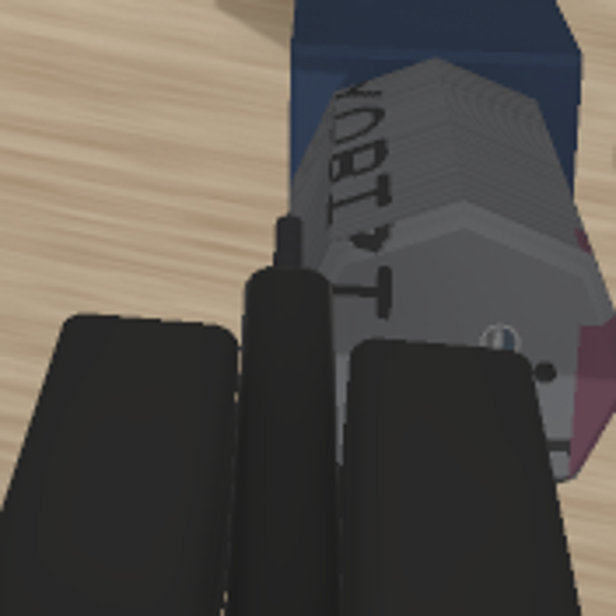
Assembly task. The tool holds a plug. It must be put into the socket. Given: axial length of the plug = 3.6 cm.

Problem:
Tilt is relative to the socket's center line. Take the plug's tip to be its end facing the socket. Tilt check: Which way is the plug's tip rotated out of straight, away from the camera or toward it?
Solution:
The tip is rotated 13° toward the camera.
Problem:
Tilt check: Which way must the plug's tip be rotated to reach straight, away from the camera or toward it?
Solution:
The tip must be rotated 13° away from the camera.
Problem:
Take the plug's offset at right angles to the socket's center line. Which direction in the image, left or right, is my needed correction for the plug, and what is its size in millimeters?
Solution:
Right, 18 mm
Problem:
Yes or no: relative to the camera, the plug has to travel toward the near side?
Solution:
No
